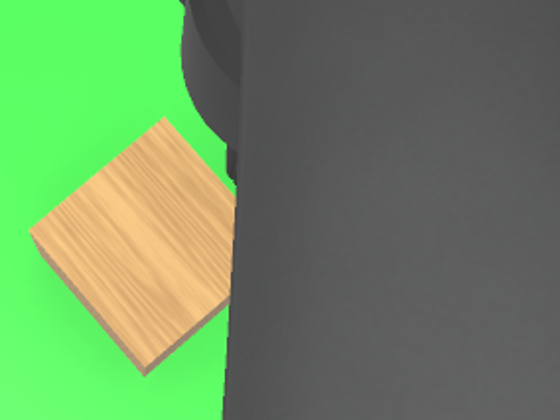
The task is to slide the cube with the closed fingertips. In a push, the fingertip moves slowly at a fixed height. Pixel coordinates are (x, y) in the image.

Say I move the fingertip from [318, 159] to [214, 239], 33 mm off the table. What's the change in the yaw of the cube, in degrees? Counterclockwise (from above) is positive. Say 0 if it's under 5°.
-8
